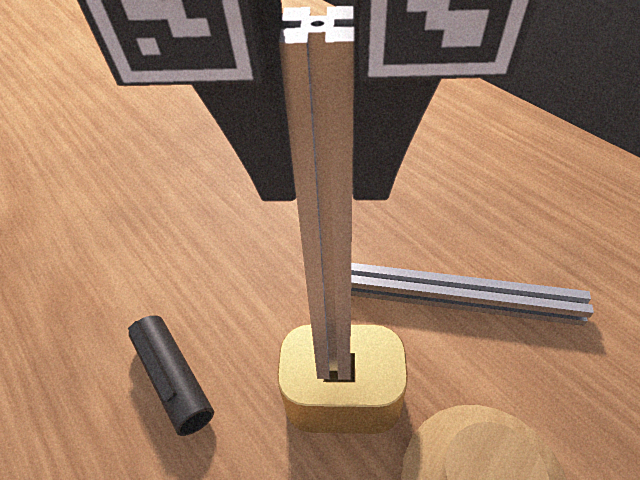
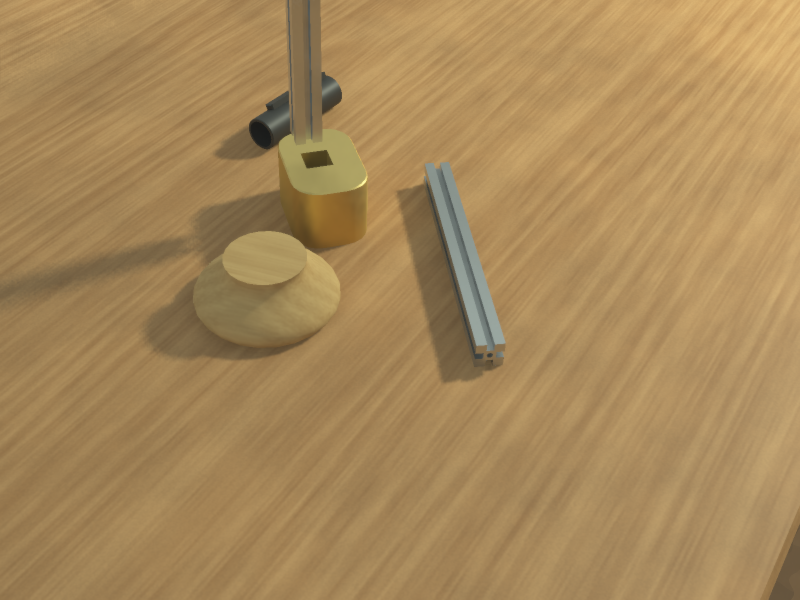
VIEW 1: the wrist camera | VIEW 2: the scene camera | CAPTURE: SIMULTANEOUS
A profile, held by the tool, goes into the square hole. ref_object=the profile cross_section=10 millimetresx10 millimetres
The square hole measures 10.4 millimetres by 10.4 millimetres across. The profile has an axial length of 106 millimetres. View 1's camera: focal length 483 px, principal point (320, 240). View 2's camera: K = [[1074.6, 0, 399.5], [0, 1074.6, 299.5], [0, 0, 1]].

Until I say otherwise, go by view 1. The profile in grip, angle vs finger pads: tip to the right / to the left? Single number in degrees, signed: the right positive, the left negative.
0
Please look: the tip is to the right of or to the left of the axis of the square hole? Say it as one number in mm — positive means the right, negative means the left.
-1.7
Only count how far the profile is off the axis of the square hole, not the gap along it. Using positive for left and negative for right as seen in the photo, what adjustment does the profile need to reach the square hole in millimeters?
-1.7 mm
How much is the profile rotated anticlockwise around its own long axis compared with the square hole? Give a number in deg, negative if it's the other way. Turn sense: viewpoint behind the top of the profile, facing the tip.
0
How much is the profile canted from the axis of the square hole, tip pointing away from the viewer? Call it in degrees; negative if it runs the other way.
0
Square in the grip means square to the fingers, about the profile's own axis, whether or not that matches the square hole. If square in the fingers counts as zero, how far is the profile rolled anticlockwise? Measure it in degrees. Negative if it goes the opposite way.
0
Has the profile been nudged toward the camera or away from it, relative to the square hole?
Toward it
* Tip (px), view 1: (333, 363)
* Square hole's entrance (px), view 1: (339, 367)
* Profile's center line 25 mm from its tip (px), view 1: (331, 322)
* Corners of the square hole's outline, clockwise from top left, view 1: (324, 352), (355, 353), (355, 382), (323, 382)
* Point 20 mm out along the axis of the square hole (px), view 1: (338, 337)
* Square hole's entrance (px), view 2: (316, 159)
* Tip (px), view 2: (306, 136)
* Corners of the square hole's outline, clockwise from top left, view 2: (300, 153), (326, 149), (333, 164), (306, 168)
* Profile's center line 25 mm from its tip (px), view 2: (304, 77)
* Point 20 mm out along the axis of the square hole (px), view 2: (315, 113)
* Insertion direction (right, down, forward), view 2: [-0.03, 0.74, 0.67]
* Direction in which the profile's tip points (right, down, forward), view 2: [-0.04, 0.74, 0.67]
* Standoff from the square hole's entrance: 9.9 mm
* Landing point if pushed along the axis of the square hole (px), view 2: (306, 158)
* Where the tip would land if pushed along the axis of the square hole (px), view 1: (334, 377)
